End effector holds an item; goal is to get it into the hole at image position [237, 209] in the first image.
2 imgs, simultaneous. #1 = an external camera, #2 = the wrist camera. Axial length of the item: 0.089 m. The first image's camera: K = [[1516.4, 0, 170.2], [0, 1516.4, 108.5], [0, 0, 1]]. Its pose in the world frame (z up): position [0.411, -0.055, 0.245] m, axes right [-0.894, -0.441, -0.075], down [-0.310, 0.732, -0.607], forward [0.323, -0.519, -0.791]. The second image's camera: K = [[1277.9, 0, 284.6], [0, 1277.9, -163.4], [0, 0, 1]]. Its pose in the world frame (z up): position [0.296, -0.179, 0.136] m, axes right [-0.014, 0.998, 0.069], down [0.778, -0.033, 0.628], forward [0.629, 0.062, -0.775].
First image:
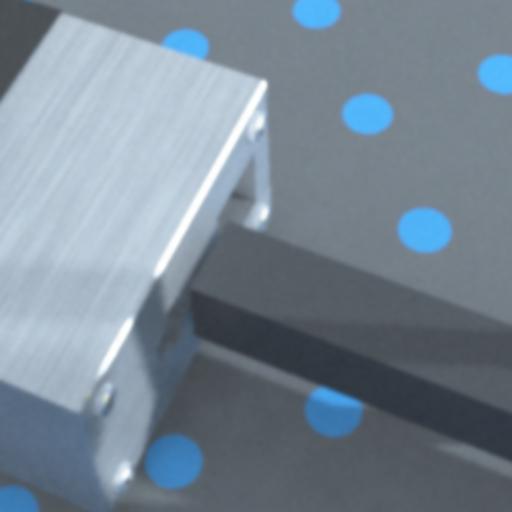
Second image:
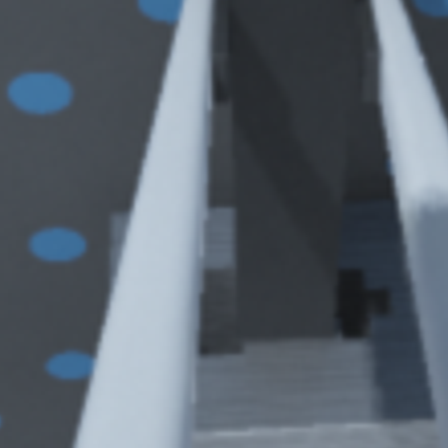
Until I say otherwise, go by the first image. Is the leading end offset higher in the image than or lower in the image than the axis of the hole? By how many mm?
Lower, 12.6 mm

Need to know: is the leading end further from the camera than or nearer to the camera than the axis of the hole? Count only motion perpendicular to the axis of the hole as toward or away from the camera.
Nearer

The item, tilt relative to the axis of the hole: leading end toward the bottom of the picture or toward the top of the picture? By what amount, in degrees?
0°

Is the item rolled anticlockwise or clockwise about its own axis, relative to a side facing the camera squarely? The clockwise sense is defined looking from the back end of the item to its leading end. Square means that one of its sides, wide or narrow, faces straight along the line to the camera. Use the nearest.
Clockwise
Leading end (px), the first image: [211, 278]
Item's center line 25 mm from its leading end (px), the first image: [350, 332]
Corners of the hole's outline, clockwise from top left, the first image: [253, 151], [256, 200], [221, 265], [216, 218]
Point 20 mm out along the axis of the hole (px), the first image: [345, 248]
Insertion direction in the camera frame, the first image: [-0.89, -0.31, 0.32]
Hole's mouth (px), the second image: [195, 311]
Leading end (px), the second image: [284, 296]
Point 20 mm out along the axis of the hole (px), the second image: [190, 237]
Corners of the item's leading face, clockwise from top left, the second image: [237, 255], [328, 254], [333, 339], [236, 340]
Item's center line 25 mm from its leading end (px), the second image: [286, 200]
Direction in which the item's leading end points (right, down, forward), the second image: [-0.01, 0.78, 0.63]
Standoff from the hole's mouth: 1.5 mm
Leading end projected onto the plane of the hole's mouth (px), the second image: [283, 301]
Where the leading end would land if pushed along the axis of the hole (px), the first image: [202, 275]
